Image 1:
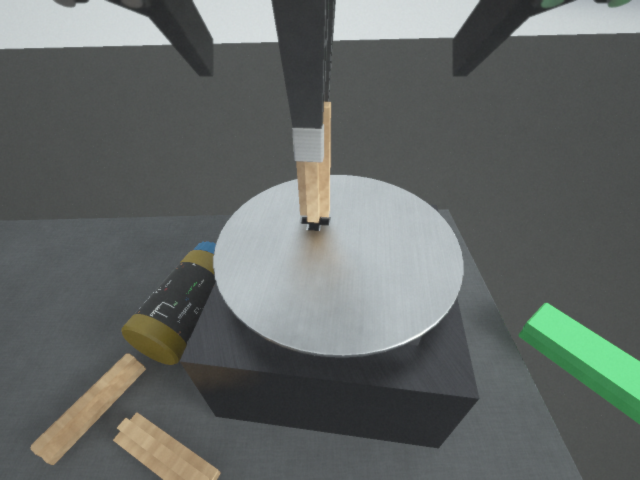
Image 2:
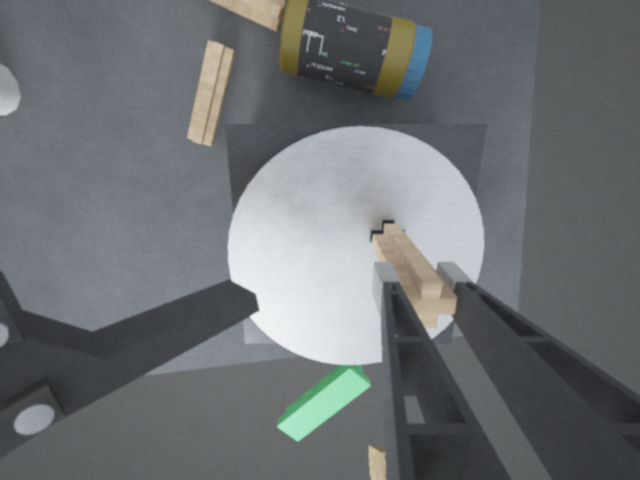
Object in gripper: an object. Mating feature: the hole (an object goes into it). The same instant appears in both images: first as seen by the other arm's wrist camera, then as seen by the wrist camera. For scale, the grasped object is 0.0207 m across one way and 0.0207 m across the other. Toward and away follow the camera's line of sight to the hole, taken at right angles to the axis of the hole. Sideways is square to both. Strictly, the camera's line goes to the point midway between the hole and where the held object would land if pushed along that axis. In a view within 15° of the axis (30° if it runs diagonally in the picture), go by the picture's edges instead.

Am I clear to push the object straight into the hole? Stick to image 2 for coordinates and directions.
Yes. It's lined up and straight, so guide it straight in.
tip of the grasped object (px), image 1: (315, 213)
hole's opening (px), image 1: (315, 220)
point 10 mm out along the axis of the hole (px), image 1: (314, 209)
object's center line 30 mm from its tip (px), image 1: (314, 178)
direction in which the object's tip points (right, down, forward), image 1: [0.02, 0.73, 0.68]
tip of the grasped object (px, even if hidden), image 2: (389, 239)
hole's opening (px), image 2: (387, 236)
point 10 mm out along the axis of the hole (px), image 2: (390, 241)
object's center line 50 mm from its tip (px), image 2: (410, 275)
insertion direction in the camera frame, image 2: [0.00, -0.35, 0.94]
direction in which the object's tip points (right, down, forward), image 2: [-0.01, -0.35, 0.94]
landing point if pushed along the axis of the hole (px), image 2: (387, 236)
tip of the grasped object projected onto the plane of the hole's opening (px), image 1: (315, 220)
